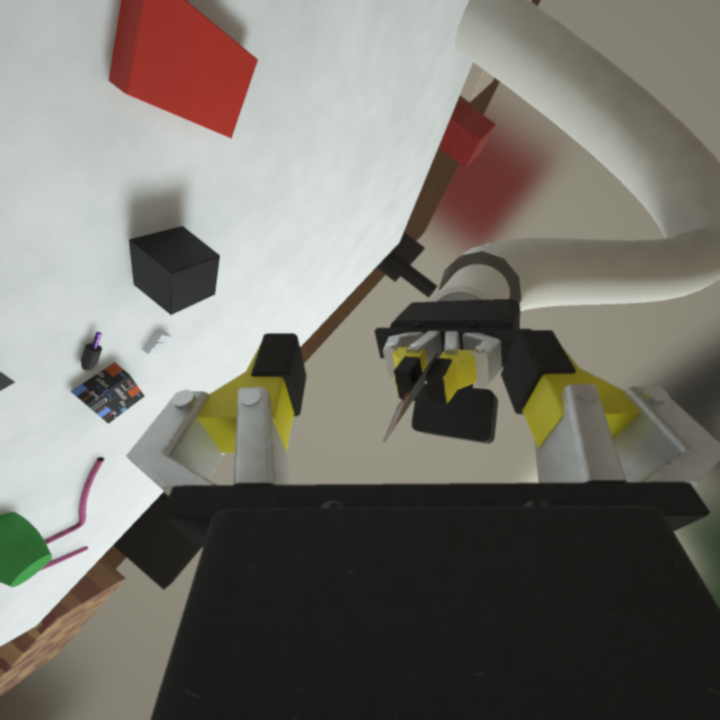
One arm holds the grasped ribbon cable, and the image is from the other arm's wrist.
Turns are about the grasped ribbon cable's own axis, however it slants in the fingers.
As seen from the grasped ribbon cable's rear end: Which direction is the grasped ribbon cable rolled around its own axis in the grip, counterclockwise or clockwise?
counterclockwise
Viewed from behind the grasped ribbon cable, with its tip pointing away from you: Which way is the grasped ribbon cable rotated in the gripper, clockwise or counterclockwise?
counterclockwise
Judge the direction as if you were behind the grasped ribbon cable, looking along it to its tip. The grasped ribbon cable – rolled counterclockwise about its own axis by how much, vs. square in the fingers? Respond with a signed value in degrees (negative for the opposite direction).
27
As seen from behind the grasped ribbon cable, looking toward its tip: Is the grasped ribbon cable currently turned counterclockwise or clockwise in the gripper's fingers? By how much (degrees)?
27° counterclockwise
